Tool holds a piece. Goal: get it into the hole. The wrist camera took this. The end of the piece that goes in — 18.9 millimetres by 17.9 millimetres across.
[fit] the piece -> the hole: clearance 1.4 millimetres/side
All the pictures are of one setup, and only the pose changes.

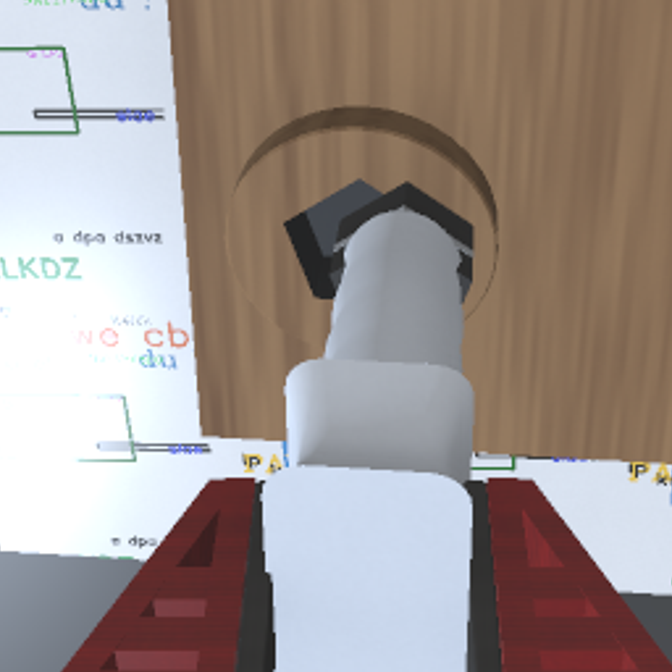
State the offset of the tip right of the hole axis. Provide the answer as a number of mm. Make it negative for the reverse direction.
6.4
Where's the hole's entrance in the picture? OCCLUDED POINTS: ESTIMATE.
(360, 247)
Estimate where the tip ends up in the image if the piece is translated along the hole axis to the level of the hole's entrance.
(406, 236)

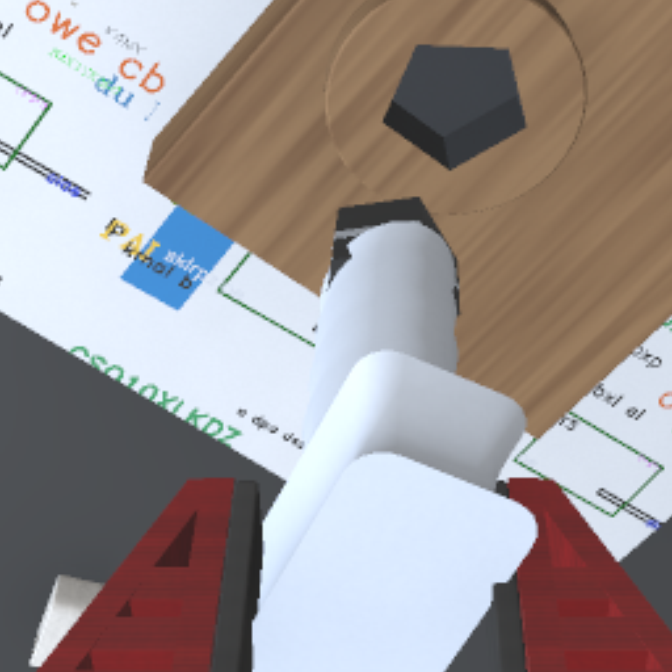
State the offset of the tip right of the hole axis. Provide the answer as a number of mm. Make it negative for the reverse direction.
-13.0
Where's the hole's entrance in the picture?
(456, 103)
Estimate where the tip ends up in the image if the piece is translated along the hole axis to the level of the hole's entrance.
(384, 192)

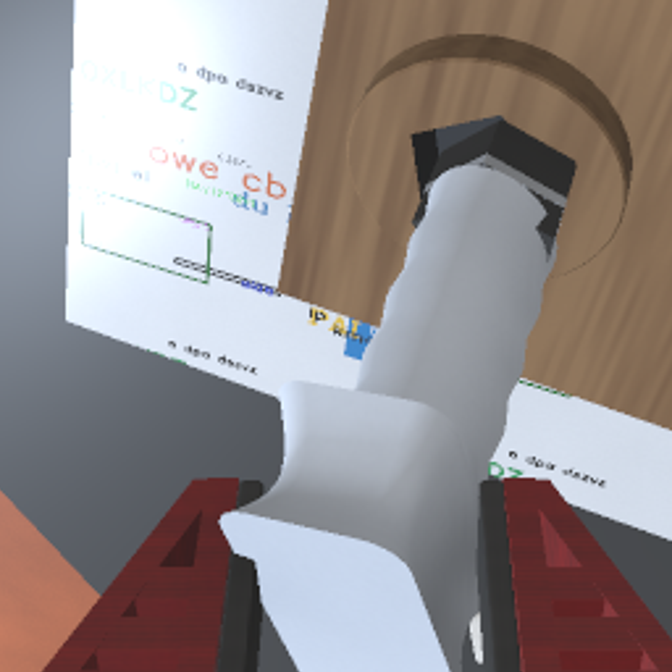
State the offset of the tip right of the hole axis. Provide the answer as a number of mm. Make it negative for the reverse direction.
3.6
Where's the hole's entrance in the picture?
(482, 178)
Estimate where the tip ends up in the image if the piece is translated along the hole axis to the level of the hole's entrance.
(514, 162)

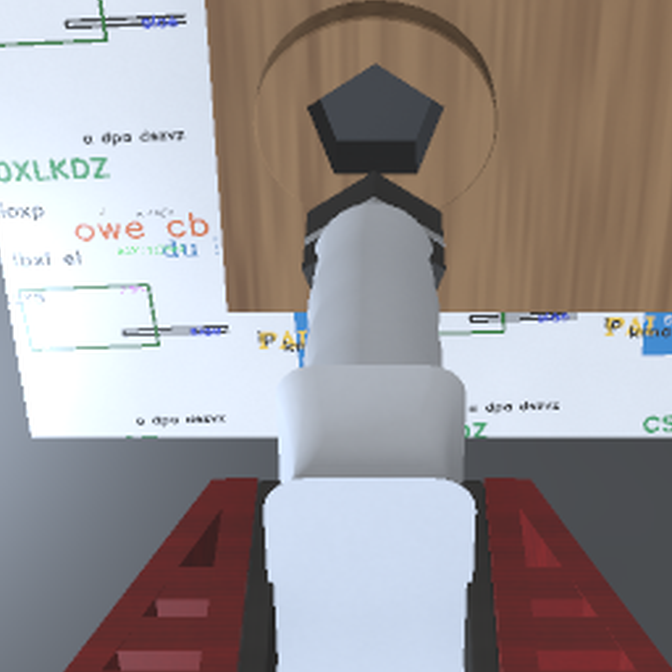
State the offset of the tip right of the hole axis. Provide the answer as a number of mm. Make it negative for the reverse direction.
0.0
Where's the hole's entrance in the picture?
(375, 126)
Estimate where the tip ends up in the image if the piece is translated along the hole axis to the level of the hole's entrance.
(375, 126)

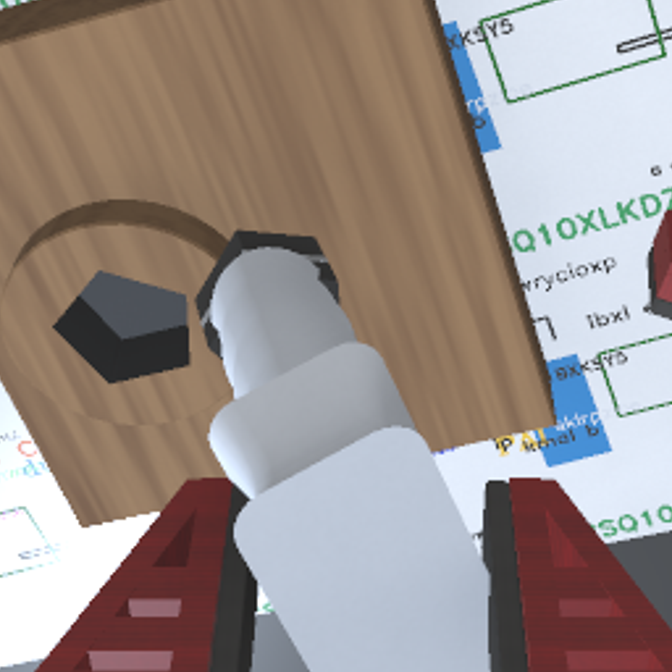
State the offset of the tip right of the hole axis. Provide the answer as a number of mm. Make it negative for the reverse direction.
17.9
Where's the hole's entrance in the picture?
(127, 329)
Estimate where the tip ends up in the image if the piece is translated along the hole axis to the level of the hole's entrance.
(267, 247)

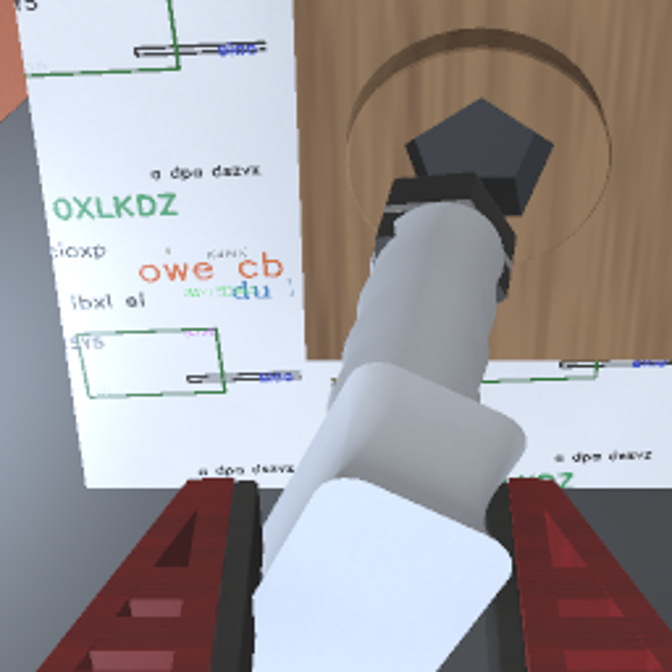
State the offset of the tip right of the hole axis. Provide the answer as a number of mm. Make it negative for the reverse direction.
-5.3
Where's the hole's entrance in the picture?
(478, 165)
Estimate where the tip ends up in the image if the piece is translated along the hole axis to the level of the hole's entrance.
(443, 173)

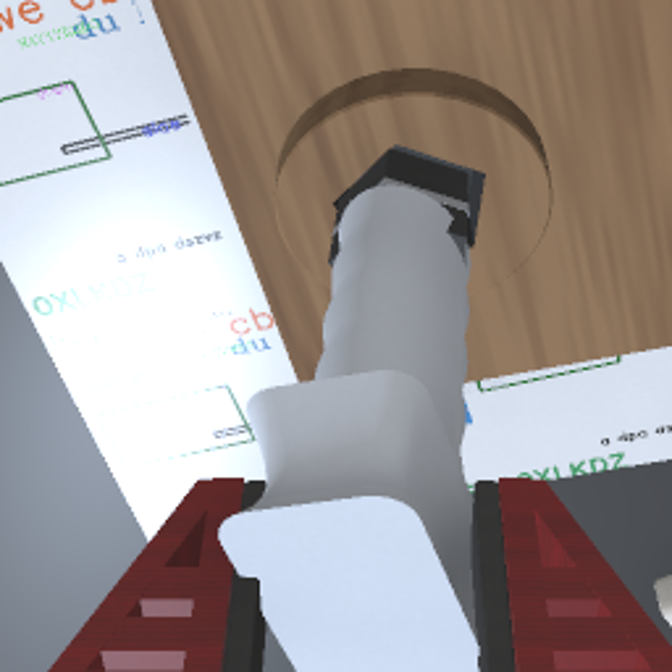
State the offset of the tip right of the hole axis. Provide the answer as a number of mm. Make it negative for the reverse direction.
-0.5
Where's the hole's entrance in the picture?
(413, 207)
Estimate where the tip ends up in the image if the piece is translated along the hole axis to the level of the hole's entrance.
(409, 194)

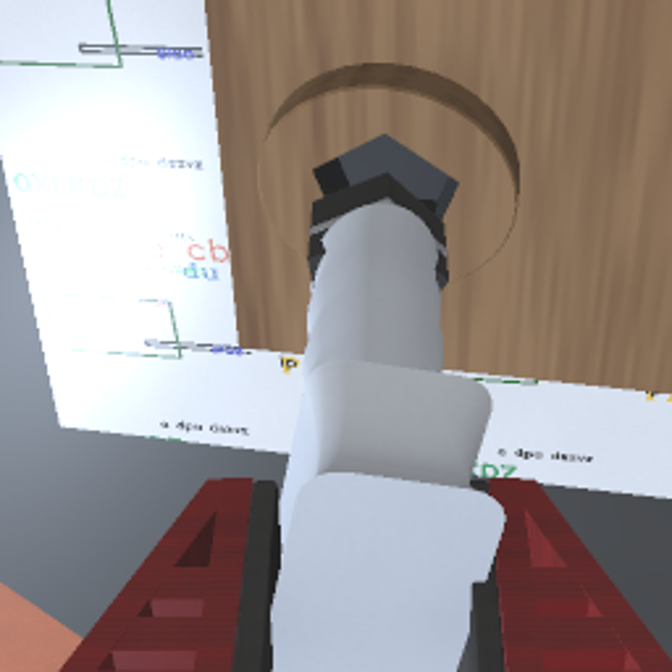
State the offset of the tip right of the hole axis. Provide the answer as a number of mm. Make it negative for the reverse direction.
-0.5
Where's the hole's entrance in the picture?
(385, 194)
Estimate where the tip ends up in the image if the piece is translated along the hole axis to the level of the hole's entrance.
(384, 183)
